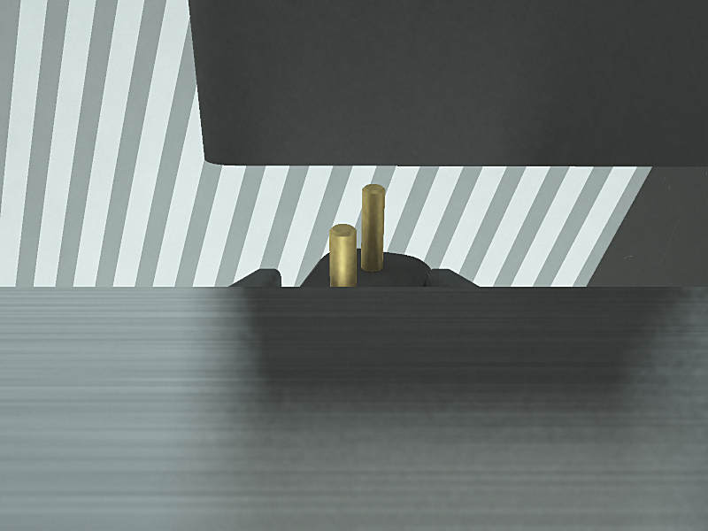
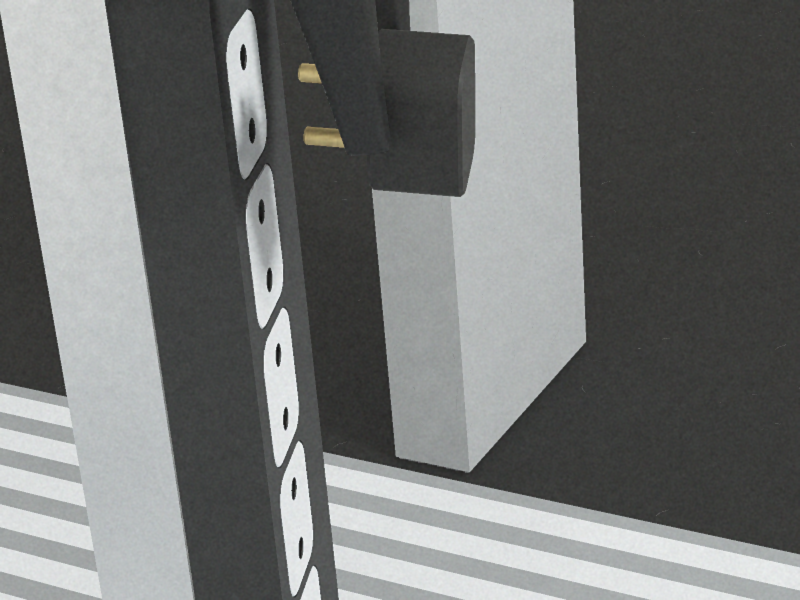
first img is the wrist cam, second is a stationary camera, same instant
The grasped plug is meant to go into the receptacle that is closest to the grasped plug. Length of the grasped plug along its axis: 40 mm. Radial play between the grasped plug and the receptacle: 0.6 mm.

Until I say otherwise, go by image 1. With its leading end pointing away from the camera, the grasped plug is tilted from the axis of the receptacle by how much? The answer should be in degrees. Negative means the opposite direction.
-5
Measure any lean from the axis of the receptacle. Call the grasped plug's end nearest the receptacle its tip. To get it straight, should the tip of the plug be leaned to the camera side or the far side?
Lean it 5° to the far side.
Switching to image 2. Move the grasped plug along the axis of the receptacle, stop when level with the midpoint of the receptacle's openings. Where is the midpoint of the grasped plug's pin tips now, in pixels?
(242, 104)
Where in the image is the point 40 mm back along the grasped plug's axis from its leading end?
(468, 117)
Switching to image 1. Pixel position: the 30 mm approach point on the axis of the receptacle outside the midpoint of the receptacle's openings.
(390, 287)
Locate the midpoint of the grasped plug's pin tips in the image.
(359, 205)
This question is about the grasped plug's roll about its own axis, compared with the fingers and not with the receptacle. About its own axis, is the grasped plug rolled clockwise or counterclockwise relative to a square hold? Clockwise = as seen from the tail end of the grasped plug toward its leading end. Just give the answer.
counterclockwise
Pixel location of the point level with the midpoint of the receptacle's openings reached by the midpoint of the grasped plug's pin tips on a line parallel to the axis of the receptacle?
(360, 118)
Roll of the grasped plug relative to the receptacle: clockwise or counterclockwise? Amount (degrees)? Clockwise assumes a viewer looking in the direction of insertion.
counterclockwise, 16°
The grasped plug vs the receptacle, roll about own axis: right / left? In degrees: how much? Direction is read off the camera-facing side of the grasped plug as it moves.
left, 16°
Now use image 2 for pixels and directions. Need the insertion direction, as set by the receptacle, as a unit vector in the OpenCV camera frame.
[-0.98, -0.01, 0.18]
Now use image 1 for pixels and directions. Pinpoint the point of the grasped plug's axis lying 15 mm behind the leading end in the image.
(358, 281)
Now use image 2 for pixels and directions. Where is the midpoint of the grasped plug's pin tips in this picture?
(302, 104)
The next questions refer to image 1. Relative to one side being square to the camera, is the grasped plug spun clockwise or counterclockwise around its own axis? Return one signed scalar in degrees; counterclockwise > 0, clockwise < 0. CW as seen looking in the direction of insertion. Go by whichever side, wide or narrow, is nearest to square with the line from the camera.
16
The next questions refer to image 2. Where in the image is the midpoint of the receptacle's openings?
(247, 94)
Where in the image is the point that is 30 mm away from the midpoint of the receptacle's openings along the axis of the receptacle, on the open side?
(369, 92)
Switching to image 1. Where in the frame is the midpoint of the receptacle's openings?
(395, 118)
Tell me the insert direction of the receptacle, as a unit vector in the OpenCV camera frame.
[0.00, -0.92, -0.39]
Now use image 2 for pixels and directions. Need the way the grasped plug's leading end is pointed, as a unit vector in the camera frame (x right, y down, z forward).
[-0.99, -0.09, 0.14]
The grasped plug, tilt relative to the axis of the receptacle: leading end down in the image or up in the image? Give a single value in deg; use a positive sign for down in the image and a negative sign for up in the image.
-5
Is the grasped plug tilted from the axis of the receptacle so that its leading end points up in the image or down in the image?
up
